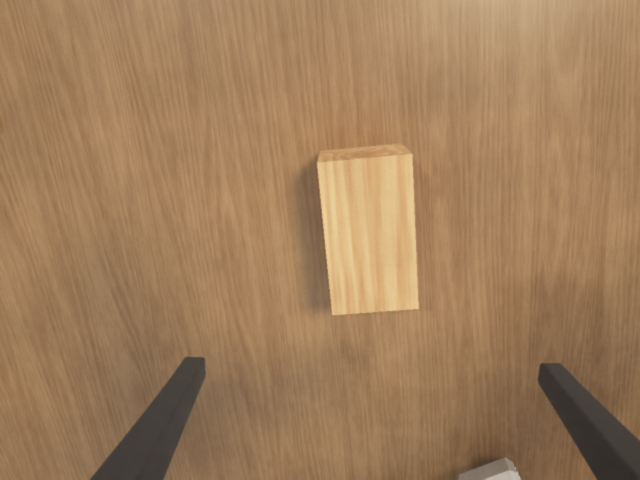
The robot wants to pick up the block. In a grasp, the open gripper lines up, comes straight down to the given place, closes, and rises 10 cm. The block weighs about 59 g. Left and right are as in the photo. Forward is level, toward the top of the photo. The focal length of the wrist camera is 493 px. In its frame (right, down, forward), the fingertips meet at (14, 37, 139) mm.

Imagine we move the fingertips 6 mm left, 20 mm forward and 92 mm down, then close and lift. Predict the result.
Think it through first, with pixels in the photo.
Open fingertips: (240, 214) and (450, 216)
Their height above the table: 26 mm
Way in: clear.
The fingers overlap it by 10 mm from their tips.
Width at the pads: 40 mm
Once gripped, the pads press on it about 10° from head-on.
Weight: about 59 g
Center of mass: (367, 227), 8 mm horizontally from the middle of where it's gripped
The pads can hold that.
Answer: It's held firmly, and lifts cleanly.

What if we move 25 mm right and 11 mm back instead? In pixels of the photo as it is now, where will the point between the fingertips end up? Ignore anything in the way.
(454, 404)

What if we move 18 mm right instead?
(435, 370)
